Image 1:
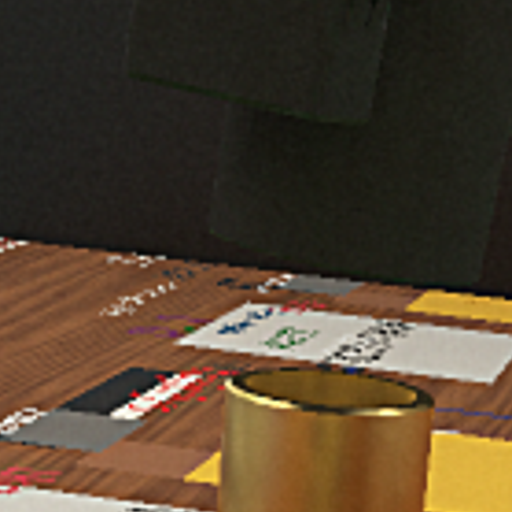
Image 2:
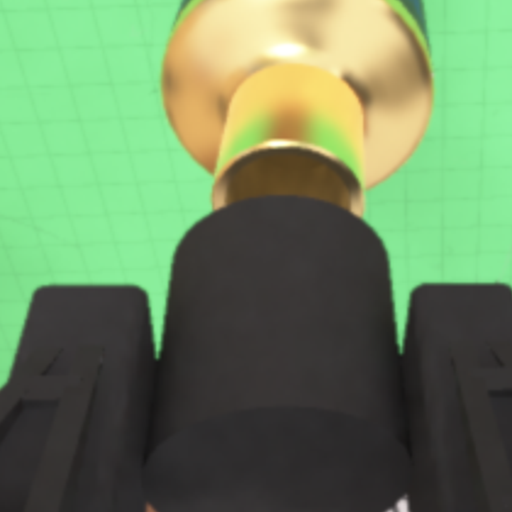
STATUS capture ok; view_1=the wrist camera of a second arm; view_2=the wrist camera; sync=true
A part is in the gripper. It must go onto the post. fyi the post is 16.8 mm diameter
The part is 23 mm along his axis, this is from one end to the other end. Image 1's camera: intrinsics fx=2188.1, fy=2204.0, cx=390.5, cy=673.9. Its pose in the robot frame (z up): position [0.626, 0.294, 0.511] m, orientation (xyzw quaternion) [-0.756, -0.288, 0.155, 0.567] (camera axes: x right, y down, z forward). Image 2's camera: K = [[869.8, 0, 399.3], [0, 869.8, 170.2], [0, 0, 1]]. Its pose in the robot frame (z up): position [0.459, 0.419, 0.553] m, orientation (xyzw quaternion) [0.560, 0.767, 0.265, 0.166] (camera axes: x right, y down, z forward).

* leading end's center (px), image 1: (343, 255)
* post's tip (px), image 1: (330, 388)
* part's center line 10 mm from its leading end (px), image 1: (367, 125)
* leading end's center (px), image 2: (282, 271)
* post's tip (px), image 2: (288, 205)
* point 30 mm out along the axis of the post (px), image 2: (265, 434)
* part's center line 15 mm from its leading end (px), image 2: (280, 400)
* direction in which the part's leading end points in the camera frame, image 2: [-0.09, -0.66, 0.74]
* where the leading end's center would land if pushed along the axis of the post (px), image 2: (288, 206)
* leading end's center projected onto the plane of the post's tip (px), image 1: (332, 388)
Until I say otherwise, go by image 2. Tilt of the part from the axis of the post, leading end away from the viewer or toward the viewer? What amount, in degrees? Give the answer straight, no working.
toward, 4.7°
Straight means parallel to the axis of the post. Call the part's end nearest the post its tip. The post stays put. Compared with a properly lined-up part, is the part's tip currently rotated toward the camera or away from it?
The tip is rotated 4.7° toward the camera.
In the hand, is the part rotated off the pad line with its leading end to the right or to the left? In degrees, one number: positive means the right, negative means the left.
0.0
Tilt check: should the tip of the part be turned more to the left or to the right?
right
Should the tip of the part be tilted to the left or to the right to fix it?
The tip should be tilted to the right.
